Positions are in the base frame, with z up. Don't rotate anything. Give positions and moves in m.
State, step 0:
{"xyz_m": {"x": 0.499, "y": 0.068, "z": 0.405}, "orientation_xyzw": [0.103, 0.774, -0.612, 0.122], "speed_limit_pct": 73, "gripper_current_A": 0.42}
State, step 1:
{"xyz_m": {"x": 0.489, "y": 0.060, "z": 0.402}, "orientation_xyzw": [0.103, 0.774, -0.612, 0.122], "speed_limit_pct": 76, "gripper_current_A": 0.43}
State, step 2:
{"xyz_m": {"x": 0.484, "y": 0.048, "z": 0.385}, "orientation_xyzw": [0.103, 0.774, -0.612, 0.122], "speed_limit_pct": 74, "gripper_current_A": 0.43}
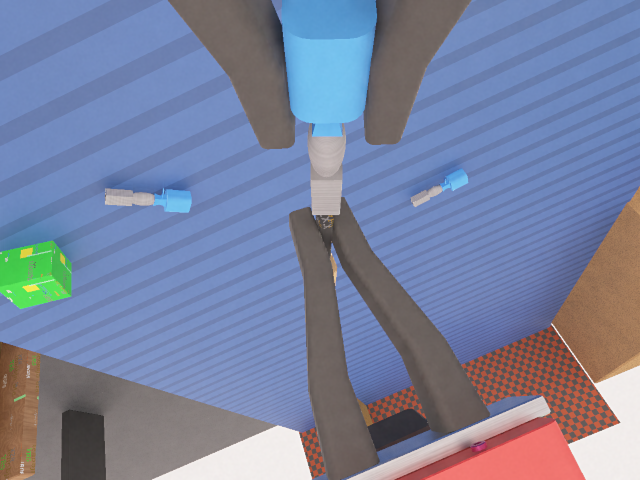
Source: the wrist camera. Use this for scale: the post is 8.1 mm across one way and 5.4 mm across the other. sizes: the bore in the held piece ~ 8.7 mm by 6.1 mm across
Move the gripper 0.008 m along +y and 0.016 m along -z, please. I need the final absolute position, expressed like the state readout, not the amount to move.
{"x": 0.484, "y": 0.056, "z": 0.369}
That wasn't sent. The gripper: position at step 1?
{"x": 0.489, "y": 0.060, "z": 0.402}
